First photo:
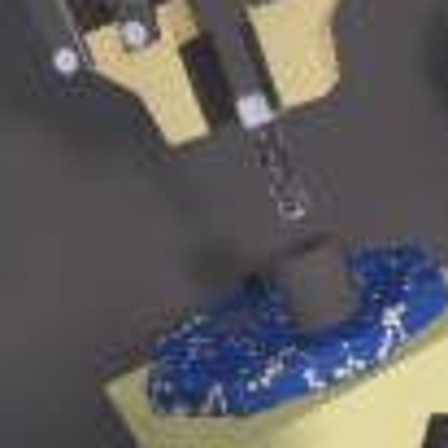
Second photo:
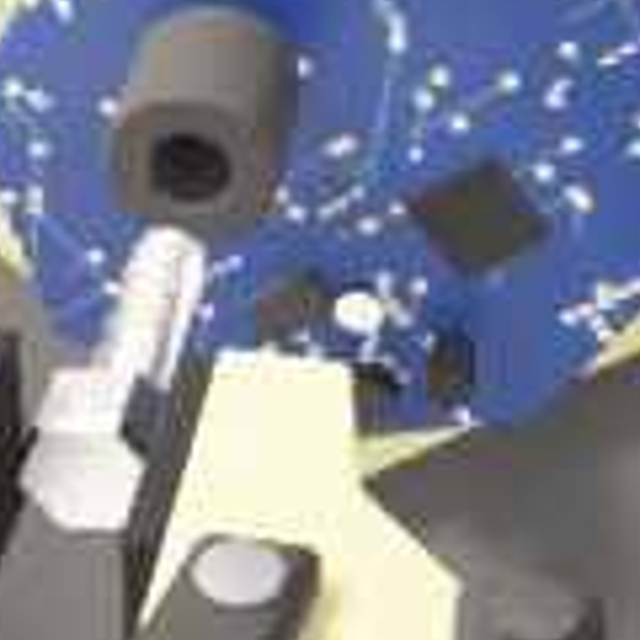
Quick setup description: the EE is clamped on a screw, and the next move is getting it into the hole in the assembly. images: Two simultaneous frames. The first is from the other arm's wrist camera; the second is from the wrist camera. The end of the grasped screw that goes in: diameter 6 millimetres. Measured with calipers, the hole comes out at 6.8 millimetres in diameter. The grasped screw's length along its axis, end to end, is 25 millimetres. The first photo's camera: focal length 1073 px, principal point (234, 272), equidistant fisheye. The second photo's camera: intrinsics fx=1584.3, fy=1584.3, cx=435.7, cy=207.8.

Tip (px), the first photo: (296, 212)
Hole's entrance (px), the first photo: (299, 247)
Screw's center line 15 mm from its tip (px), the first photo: (270, 141)
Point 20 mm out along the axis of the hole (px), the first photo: (262, 150)
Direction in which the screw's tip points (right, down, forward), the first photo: [0.35, 0.89, 0.28]
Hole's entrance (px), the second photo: (189, 173)
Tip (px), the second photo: (171, 259)
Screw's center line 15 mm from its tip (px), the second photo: (126, 380)
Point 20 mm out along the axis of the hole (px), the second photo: (140, 334)
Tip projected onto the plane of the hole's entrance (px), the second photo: (184, 217)
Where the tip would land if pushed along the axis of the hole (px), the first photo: (307, 239)
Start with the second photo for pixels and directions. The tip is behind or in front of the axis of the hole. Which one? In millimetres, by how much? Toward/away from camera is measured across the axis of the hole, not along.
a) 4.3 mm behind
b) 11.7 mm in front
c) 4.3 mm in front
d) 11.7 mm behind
a
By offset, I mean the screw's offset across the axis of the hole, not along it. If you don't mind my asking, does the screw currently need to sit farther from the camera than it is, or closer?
closer
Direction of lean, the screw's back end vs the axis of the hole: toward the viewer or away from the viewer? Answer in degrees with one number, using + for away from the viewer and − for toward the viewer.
-2.0
